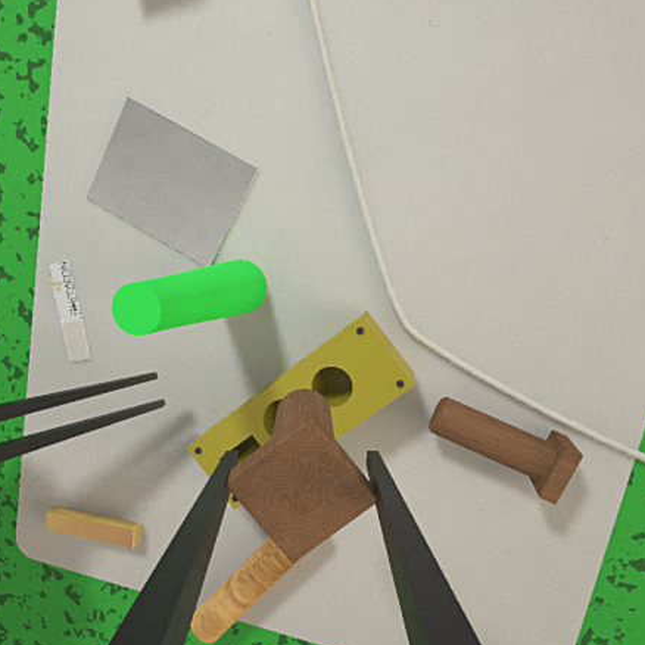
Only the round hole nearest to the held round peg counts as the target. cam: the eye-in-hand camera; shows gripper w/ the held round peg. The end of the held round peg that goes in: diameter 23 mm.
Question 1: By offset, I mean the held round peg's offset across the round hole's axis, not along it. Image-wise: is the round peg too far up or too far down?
Too far up
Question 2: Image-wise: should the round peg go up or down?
Down
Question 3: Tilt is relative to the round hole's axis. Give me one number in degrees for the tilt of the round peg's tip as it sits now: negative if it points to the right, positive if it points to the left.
+11°
